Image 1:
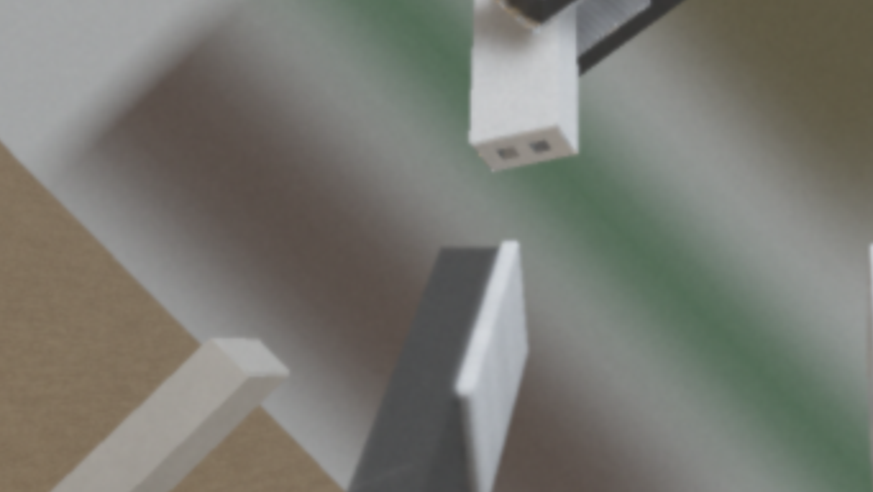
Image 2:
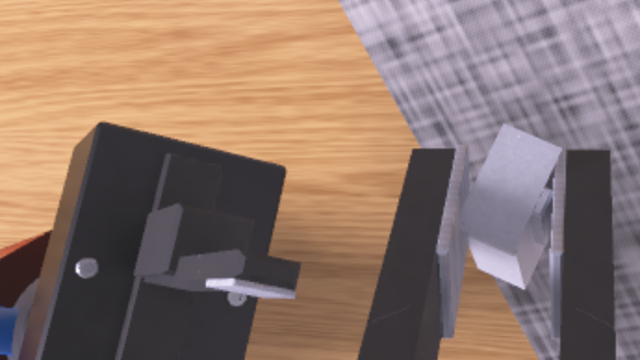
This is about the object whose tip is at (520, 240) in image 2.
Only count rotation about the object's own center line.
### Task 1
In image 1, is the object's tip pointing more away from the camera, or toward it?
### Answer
toward

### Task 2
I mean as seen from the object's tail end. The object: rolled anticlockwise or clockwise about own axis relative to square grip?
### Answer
clockwise

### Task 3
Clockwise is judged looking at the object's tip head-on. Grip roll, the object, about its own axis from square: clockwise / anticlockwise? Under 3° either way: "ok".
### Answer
anticlockwise
